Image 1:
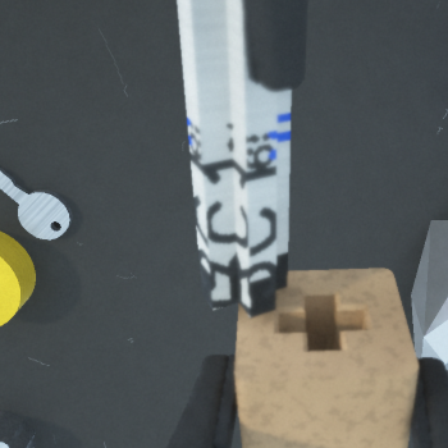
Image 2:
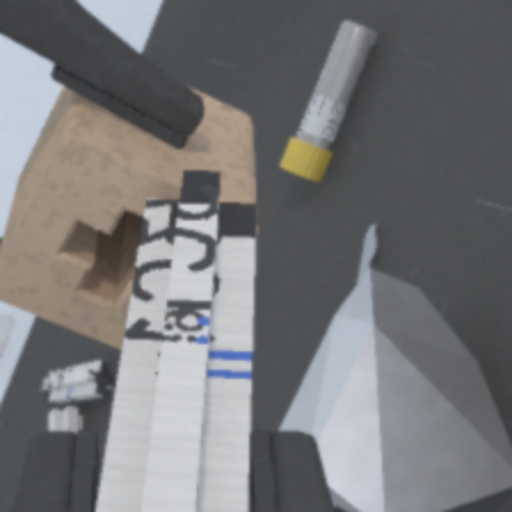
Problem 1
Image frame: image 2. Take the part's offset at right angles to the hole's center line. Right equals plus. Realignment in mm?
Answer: -11 mm
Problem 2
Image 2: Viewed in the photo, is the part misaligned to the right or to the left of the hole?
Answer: Right
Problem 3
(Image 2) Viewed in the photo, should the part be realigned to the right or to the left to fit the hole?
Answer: Left
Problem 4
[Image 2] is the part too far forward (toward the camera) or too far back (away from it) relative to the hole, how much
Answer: too far forward, 10 mm
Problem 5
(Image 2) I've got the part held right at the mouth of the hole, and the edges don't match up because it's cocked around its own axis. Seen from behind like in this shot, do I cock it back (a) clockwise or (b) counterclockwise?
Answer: a
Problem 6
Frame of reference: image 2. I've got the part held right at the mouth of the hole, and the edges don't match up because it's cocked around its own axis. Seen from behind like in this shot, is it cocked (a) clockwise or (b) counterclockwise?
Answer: b
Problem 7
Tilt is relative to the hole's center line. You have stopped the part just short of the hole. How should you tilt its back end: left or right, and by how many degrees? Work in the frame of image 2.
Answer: Right, 2°
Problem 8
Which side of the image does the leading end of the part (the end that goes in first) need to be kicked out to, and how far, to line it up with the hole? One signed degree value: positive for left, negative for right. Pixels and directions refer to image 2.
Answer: 2°
